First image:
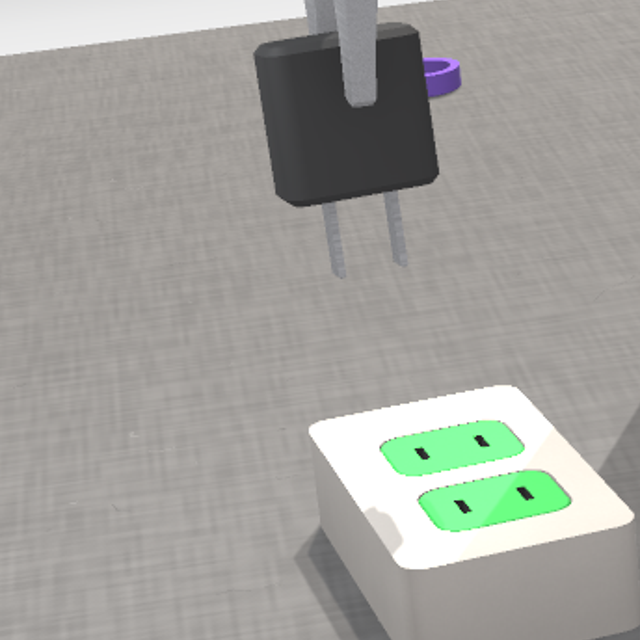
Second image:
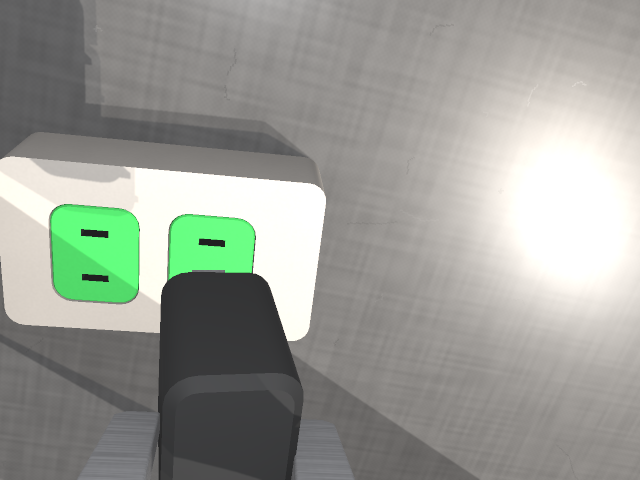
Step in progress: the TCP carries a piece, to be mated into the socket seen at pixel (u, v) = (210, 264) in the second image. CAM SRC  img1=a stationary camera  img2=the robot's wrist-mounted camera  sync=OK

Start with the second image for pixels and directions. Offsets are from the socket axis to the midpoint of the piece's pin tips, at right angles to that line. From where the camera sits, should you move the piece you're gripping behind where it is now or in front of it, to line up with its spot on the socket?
Behind
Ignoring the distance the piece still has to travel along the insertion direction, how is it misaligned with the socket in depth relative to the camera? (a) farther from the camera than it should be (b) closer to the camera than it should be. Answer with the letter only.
b
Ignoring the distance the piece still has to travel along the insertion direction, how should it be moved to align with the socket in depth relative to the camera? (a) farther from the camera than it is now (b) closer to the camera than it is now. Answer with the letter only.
a
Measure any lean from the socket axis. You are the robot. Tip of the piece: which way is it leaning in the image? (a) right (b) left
b
